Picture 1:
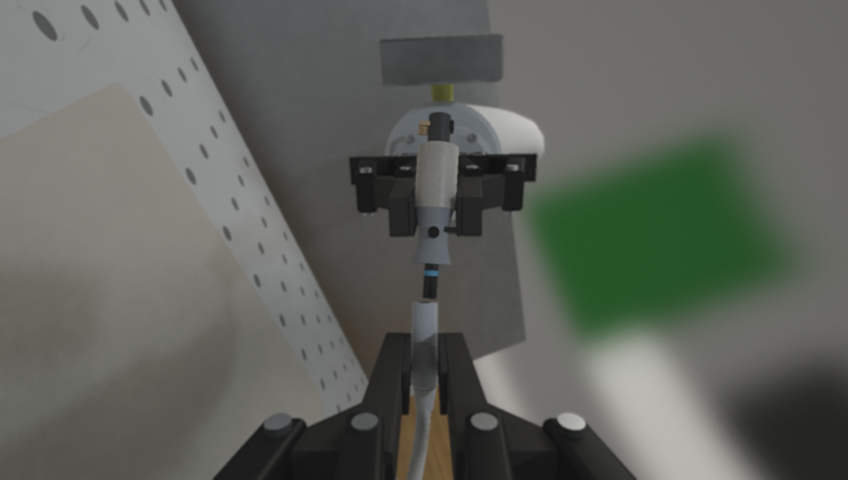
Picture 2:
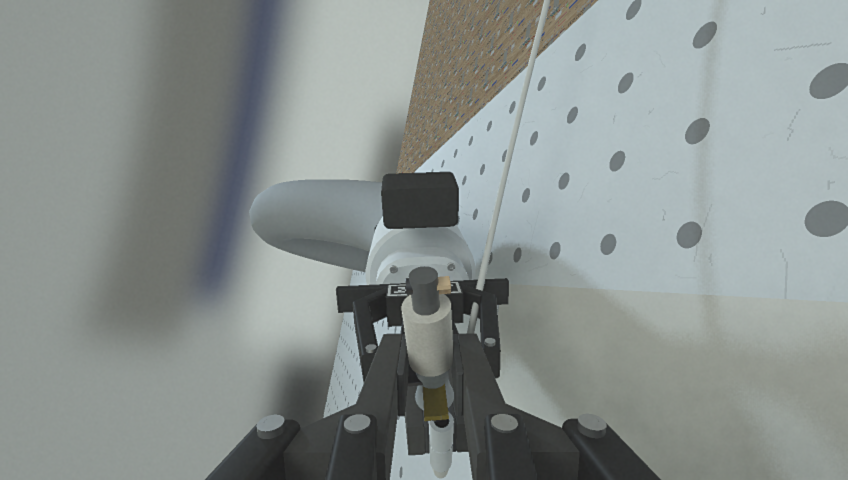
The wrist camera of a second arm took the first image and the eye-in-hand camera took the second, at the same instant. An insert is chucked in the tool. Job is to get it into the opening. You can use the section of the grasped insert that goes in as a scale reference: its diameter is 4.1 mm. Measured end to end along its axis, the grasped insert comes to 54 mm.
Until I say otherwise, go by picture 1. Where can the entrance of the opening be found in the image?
[424, 302]
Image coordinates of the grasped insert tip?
[429, 298]
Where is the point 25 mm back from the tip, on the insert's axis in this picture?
[434, 212]
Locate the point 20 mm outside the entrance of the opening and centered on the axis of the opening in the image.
[424, 234]
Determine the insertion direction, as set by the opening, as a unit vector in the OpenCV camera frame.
[0.00, 1.00, -0.10]
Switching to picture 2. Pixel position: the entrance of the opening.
[441, 420]
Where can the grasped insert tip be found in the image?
[436, 416]
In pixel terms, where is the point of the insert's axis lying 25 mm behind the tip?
[431, 360]
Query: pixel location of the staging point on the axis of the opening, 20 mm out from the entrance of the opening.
[442, 378]
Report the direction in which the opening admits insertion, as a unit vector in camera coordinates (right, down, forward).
[0.01, 0.83, 0.56]
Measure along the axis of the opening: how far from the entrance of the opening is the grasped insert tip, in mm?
1 mm
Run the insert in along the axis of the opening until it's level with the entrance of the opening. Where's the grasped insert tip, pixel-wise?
[436, 418]
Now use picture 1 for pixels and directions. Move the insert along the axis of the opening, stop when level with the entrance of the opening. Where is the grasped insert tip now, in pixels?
[429, 302]
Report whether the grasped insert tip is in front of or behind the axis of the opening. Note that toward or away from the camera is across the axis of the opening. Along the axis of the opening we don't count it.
In front
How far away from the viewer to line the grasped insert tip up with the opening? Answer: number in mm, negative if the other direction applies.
1
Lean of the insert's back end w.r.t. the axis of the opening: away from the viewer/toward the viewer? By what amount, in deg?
1 degree toward
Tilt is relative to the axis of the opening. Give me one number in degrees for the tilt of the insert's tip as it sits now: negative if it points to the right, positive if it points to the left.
+3°
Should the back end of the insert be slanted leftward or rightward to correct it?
It should be slanted leftward.
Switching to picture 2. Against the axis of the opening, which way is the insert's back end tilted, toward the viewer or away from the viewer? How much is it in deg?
1 degree away
